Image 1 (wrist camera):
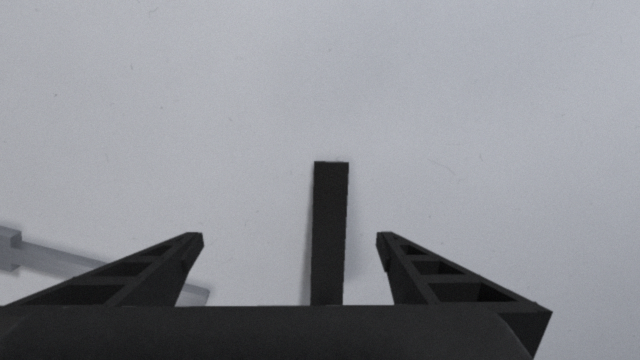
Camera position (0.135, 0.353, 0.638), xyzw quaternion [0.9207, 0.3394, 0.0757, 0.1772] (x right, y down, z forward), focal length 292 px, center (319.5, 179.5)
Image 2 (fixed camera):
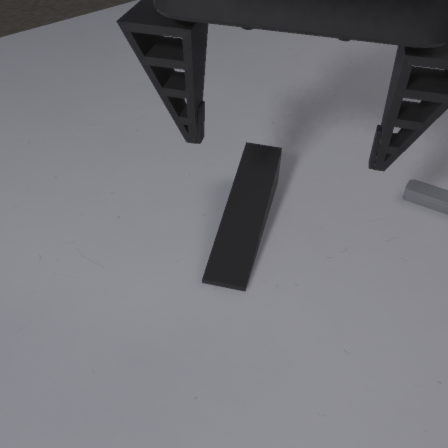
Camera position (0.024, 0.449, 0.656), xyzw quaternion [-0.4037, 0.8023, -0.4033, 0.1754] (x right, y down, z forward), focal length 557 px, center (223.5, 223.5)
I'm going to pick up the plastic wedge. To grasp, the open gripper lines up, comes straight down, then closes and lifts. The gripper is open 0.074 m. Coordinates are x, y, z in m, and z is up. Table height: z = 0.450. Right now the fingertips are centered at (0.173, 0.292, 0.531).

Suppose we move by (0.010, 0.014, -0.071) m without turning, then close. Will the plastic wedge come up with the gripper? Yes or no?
No
